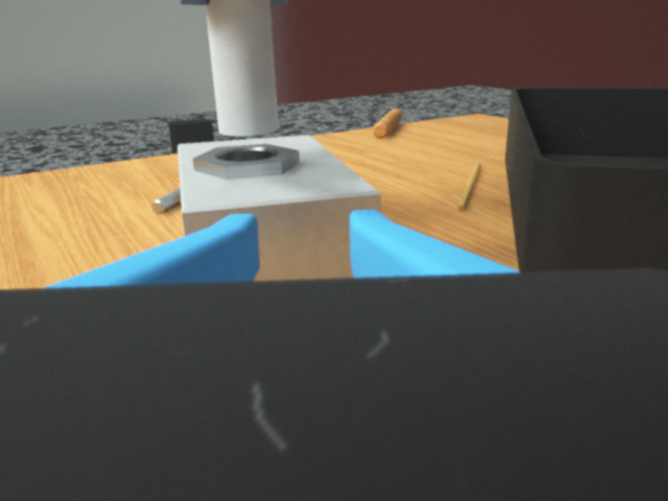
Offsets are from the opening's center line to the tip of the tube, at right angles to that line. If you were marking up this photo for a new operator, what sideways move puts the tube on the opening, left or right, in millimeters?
Left, 1 mm
